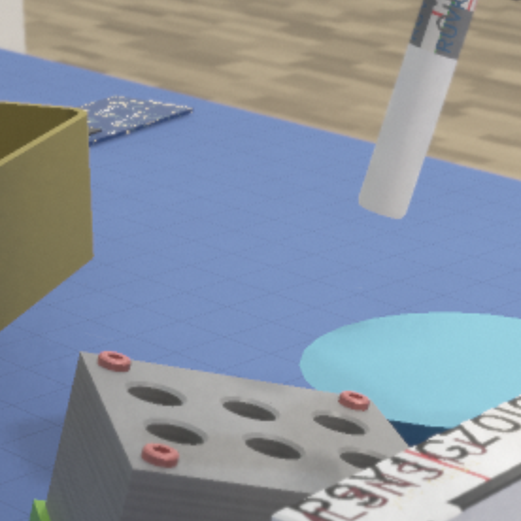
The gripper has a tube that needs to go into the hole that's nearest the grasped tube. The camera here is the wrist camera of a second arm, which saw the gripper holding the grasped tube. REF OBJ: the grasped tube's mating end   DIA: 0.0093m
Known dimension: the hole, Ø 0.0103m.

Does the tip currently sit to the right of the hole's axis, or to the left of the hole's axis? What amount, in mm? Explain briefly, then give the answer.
Tip at [380, 211], hole at [340, 422]
Gap along the axis ≈ 40.5 mm
Pushed straight in, it lands at [325, 410]
Its miss has a component of 18.1 px to the left
Scale that way ≈ 5.19 px/mm
Offset = 18.1 / 5.19 = 3.5 mm
Answer: 3.5 mm left
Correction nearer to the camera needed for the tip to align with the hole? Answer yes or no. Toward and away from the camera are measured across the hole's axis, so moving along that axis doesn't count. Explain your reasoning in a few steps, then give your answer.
Tip at [380, 211], hole at [340, 422]
Gap along the axis ≈ 40.5 mm
Pushed straight in, it lands at [325, 410]
Its miss has a component of 7.9 px further from the camera
Scale that way ≈ 1.58 px/mm
Offset = 7.9 / 1.58 = 5.0 mm
Answer: yes
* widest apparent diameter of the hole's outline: 54 px
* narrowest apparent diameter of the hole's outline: 16 px
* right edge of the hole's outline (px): [366, 429]
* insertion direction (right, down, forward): [-0.28, 0.90, 0.33]
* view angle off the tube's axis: 81°
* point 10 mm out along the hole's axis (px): [353, 374]
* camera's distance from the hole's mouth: 34.9 cm
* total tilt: 4°
